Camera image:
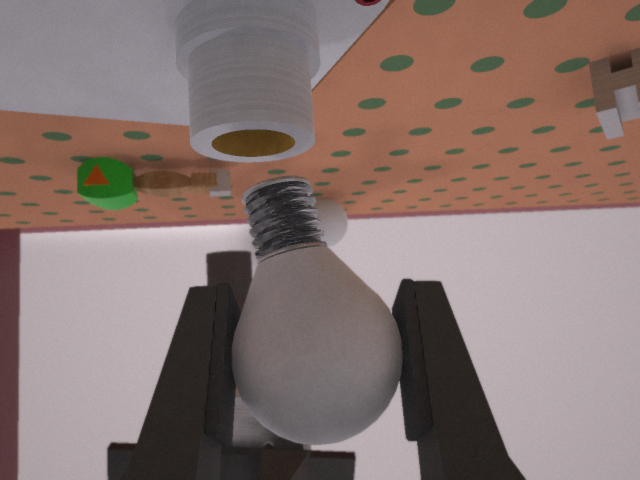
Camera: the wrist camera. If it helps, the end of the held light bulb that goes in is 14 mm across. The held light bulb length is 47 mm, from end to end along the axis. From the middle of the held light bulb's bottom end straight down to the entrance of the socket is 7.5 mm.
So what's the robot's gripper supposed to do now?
Swing the held light bulb's tail end 10° left and 7° away from the camera, pivoting on its leading end. Move the held light bulb 3.7 mm left and 4.9 mm towards the camera. Then slide it straight in.
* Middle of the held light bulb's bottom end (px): (276, 189)
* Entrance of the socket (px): (253, 144)
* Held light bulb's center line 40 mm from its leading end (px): (329, 400)
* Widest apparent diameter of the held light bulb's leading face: 70 px
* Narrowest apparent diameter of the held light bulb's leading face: 24 px
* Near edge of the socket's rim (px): (252, 129)
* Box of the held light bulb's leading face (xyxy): [241, 174, 309, 202]
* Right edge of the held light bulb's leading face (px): (309, 182)
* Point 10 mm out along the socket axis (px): (256, 197)
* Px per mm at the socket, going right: 5.5
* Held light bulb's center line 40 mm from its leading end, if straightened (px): (288, 403)
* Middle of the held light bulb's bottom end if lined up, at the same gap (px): (255, 184)
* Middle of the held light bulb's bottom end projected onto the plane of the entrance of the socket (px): (273, 151)
